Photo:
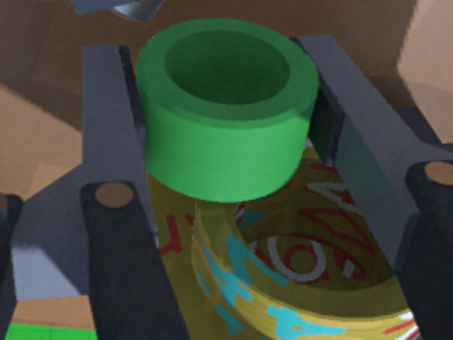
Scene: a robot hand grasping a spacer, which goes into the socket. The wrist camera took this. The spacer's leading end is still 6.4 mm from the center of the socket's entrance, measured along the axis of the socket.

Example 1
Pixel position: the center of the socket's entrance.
(323, 210)
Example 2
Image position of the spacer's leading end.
(216, 139)
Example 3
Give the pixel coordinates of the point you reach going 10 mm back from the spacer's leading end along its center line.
(222, 94)
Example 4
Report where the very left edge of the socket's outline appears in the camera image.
(236, 190)
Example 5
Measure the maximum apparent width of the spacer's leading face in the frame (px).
170
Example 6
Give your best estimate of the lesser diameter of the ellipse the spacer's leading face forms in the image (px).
112
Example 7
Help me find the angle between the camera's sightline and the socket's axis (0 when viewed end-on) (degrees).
44.6
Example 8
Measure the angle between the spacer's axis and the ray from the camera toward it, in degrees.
48.1
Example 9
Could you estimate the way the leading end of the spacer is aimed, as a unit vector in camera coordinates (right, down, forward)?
[-0.02, 0.78, 0.62]
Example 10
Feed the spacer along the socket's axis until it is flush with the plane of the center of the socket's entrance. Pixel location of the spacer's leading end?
(212, 166)
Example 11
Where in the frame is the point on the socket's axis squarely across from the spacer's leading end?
(331, 183)
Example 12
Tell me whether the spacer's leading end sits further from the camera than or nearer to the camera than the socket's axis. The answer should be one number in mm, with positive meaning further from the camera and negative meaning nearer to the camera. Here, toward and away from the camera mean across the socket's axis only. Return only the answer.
4
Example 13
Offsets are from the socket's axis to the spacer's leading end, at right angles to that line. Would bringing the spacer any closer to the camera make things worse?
No
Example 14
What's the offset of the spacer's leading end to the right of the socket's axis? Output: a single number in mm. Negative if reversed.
-20
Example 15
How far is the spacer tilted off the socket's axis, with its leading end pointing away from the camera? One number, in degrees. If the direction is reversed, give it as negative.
0.0
